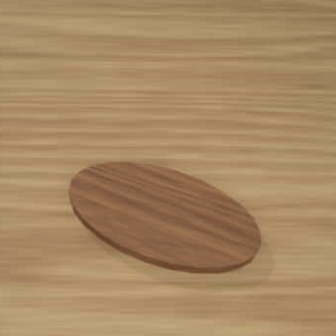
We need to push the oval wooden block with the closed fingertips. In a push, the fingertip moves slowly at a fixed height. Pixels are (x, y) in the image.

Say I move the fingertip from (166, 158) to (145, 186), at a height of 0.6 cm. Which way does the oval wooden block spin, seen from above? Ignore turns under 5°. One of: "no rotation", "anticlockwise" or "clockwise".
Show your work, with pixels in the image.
In the image, it goes mostly down.
The center of mass is at (162, 215).
The push's line passes left of the center of mass.
Pushing down, left of the center of mass, turns it counterclockwise.
Answer: anticlockwise
